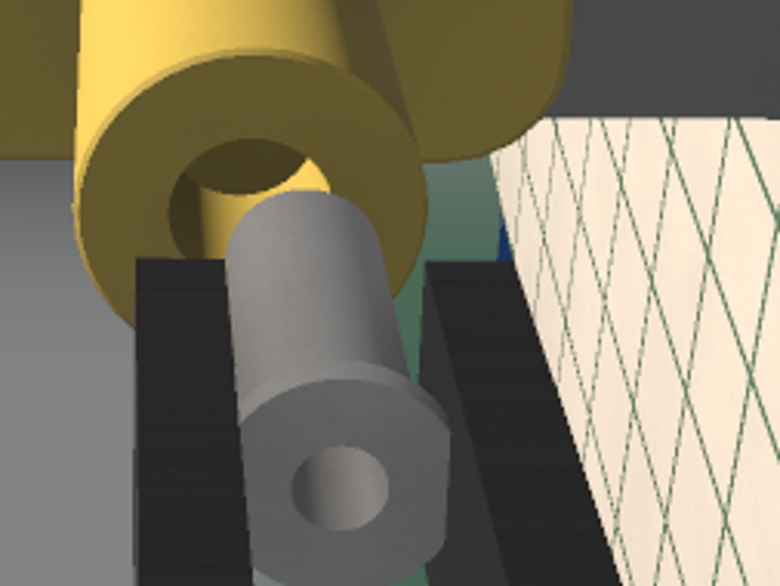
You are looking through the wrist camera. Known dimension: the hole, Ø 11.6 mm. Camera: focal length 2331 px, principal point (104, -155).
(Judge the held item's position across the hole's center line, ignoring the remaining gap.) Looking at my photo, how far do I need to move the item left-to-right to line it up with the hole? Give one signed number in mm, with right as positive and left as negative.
-3.1 mm
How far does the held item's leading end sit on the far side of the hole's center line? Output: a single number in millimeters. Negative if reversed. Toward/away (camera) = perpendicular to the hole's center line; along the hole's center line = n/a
1.3
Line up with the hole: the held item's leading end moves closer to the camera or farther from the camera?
Closer
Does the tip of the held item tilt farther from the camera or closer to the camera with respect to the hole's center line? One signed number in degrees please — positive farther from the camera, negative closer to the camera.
0
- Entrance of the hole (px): (250, 213)
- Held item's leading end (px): (303, 259)
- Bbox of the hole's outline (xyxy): [168, 139, 333, 286]
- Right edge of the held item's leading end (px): (380, 249)
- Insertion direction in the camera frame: [0.01, -0.31, 0.95]
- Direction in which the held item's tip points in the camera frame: [0.00, -0.31, 0.95]
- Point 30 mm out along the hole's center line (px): (278, 453)
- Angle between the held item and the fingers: 0 degrees
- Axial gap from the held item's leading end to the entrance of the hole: 5.2 mm
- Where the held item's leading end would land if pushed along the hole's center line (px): (297, 224)
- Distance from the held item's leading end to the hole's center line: 3.4 mm
